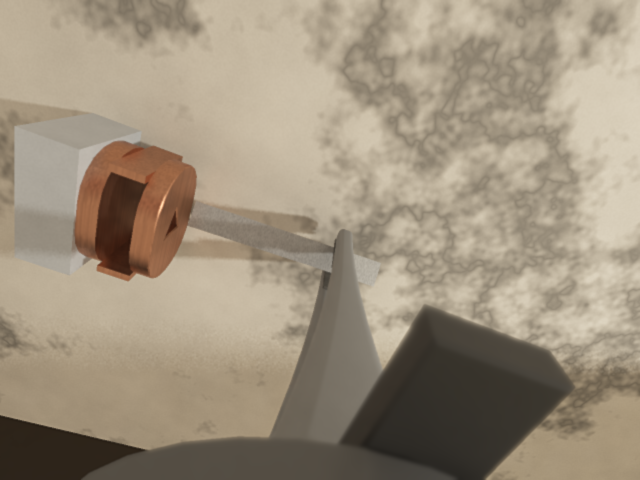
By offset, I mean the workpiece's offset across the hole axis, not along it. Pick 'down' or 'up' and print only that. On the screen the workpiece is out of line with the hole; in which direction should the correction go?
down
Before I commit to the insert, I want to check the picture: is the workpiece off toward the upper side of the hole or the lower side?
It's off toward the upper side in the picture.
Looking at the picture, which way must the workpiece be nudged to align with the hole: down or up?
Down
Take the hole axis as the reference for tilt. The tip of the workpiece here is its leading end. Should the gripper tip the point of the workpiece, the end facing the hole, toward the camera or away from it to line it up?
Away from it
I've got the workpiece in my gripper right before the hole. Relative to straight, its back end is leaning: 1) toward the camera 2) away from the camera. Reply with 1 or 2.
2
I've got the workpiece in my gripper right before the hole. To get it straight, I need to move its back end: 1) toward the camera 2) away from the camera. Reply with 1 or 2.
1
